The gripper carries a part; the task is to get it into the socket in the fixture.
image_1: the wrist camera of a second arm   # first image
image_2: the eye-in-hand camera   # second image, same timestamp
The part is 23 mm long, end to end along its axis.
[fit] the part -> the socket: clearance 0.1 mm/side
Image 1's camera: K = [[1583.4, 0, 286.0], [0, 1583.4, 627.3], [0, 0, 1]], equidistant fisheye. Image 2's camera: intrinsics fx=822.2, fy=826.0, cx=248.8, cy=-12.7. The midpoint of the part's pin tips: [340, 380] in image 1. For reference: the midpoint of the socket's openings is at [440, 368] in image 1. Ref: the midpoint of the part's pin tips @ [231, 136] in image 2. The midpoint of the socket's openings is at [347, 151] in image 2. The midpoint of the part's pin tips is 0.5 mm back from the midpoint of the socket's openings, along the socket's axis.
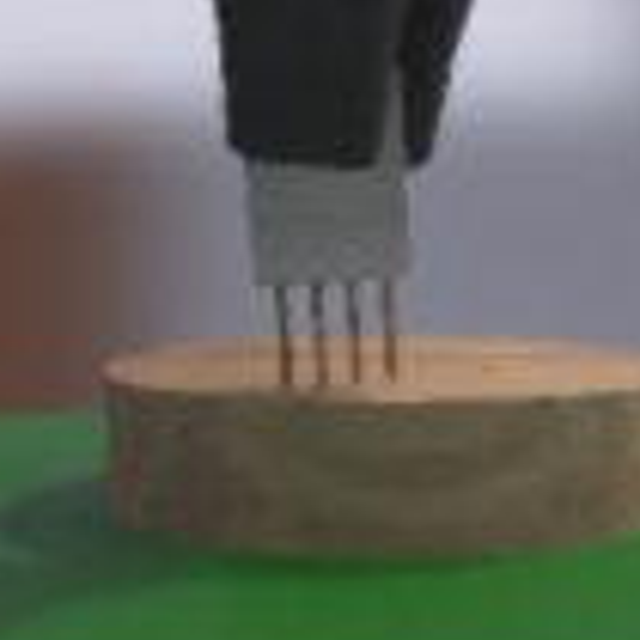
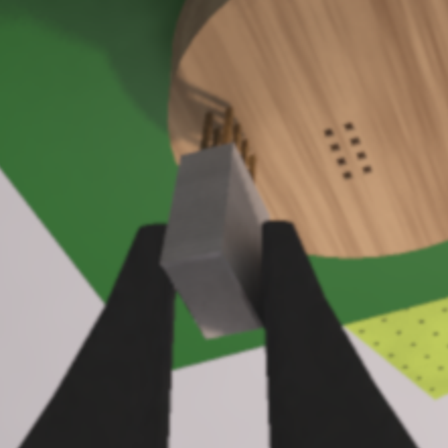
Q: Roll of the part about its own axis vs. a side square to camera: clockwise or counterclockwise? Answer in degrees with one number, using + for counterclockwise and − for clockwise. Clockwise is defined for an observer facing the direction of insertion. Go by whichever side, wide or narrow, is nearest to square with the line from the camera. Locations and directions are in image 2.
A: 26.1
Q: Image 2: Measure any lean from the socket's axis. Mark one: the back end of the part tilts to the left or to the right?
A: left
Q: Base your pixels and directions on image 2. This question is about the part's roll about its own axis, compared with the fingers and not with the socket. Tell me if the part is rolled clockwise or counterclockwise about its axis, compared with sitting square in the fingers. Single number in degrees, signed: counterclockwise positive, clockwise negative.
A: 19.7
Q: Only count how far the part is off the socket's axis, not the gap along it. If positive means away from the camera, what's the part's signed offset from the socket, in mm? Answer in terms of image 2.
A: -5.0 mm
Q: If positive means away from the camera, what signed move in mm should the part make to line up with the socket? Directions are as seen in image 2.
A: +5.0 mm
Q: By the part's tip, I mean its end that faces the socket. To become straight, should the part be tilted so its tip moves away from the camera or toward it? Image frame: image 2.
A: It should be tilted so its tip moves toward the camera.
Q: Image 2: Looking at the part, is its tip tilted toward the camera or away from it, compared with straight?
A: away
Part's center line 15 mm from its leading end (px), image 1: [325, 177]
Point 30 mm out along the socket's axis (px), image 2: [393, 388]
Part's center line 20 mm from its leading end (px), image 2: [215, 275]
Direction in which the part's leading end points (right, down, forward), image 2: [0.06, -0.52, 0.85]
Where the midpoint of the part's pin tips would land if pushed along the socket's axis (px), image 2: [231, 133]
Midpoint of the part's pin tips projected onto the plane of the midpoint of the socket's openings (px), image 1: [340, 386]
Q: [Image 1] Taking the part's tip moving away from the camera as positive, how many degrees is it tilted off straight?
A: 4.8°
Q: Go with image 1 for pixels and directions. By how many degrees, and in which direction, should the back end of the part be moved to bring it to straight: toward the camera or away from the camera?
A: 4.8°, away from the camera
